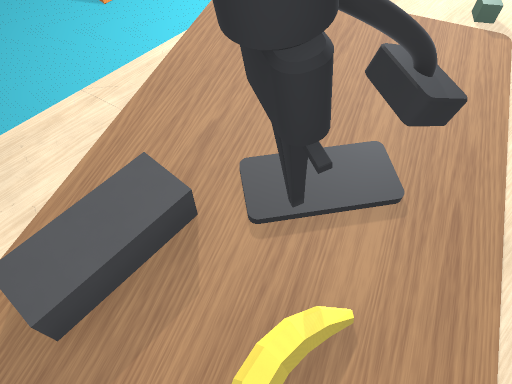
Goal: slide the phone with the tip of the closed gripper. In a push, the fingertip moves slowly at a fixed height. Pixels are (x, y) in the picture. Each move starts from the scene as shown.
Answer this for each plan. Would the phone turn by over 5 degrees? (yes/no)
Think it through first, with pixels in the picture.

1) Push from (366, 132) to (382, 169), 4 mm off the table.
Center of mass: (319, 180)
Looking along the push, its line passes 67 mm left of the center of mass.
Pushing on the left turns it clockwise.
Answer: yes

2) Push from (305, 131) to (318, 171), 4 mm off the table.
Center of mass: (319, 180)
Looking along the push, its line passes 2 mm left of the center of mass.
That leaves almost no lever to turn it.
Answer: no

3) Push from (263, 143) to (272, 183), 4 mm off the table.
Center of mass: (319, 180)
Looking along the push, its line passes 47 mm right of the center of mass.
Pushing on the right turns it counterclockwise.
Answer: yes

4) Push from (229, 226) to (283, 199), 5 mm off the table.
Center of mass: (319, 180)
Looking along the push, its line passes 2 mm right of the center of mass.
That leaves almost no lever to turn it.
Answer: no

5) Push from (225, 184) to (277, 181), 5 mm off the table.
Center of mass: (319, 180)
The line of the push goes through the center of mass.
That leaves almost no lever to turn it.
Answer: no

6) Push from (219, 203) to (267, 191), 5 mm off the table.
Center of mass: (319, 180)
Looking along the push, its line passes 1 mm left of the center of mass.
That leaves almost no lever to turn it.
Answer: no
